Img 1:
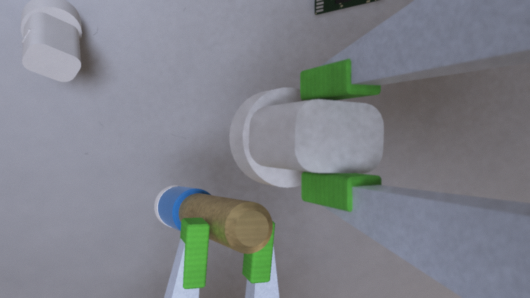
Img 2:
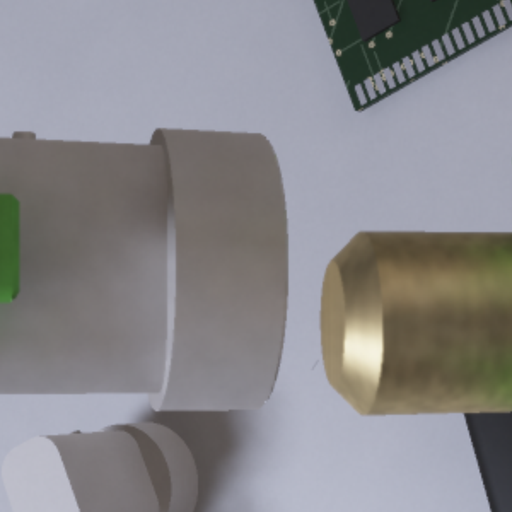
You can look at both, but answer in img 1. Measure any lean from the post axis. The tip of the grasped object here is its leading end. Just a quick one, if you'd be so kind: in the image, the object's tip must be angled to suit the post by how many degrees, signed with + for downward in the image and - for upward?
+3°

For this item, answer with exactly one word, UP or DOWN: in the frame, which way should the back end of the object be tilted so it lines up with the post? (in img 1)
UP

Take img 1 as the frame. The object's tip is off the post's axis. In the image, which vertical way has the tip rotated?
Up

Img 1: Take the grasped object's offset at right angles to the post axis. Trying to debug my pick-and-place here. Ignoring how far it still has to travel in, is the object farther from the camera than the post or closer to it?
Farther

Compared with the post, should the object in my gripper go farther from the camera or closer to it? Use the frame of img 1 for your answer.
It should go closer to the camera.

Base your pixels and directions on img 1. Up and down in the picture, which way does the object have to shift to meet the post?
Down

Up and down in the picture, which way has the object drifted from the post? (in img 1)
Up

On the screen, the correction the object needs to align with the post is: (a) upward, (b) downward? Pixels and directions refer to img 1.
(b) downward
